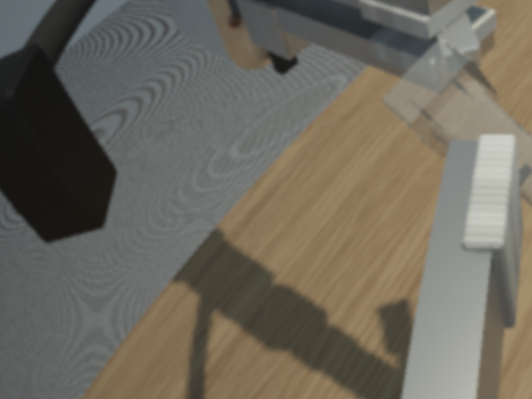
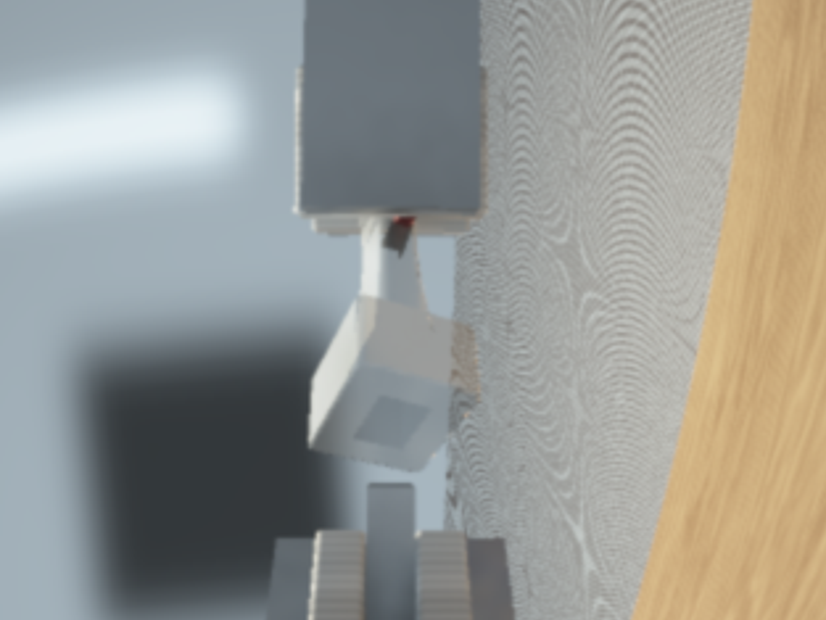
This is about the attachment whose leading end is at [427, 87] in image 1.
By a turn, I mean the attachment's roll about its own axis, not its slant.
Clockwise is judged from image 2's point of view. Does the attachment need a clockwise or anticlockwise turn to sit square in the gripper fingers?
anticlockwise

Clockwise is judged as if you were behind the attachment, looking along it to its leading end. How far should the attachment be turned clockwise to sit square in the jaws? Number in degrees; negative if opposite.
+24

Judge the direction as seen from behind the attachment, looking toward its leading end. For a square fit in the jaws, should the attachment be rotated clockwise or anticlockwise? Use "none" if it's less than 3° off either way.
clockwise

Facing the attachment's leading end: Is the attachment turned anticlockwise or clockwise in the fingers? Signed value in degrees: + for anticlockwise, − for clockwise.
-24
